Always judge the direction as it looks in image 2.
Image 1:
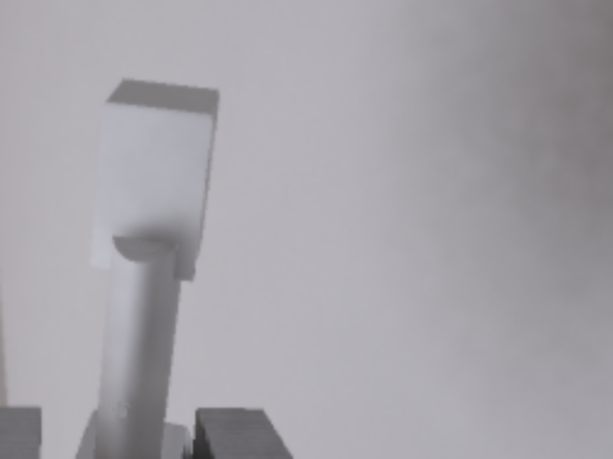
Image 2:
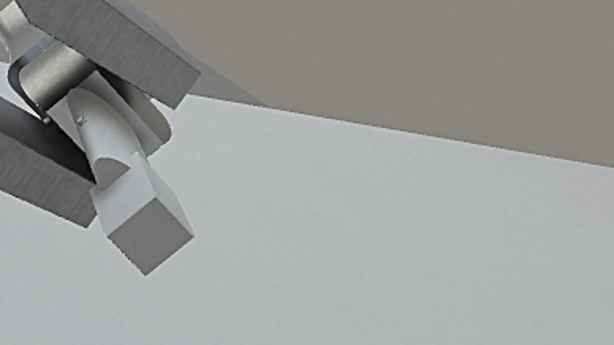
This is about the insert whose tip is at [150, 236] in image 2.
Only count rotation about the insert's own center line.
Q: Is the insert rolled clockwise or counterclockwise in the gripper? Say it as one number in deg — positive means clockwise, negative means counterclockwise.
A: +15
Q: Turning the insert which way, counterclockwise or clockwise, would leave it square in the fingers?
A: Counterclockwise
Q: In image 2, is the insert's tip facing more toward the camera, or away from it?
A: Toward
